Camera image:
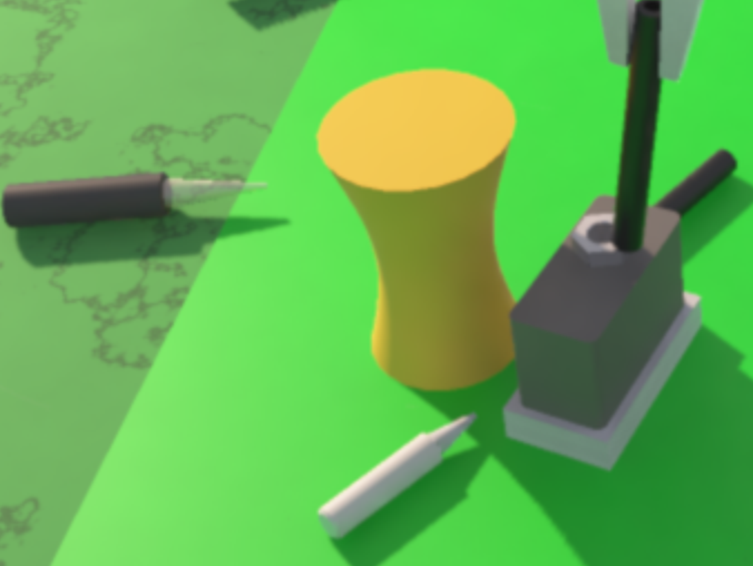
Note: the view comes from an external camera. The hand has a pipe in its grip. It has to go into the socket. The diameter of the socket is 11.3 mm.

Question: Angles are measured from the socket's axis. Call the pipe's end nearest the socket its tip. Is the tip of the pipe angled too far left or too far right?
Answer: Too far left
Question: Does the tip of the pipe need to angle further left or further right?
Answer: Further right
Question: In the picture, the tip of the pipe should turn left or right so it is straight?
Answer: right
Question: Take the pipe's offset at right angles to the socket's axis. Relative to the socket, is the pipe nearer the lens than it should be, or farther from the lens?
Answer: Nearer
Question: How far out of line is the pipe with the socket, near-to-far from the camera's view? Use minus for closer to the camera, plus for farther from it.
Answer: -7 mm
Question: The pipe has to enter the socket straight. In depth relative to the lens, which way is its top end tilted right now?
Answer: Toward the lens
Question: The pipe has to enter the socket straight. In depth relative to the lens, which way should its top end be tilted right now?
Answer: Away from the lens
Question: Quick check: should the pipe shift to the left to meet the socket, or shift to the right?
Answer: It should shift to the left.
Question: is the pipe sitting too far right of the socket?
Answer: yes
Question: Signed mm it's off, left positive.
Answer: -8 mm
